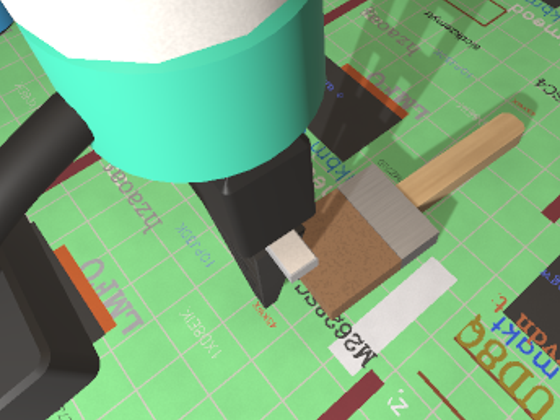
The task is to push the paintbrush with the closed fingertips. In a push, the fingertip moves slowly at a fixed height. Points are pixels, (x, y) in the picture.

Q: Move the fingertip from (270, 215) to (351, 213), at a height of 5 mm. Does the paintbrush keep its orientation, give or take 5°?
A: No.
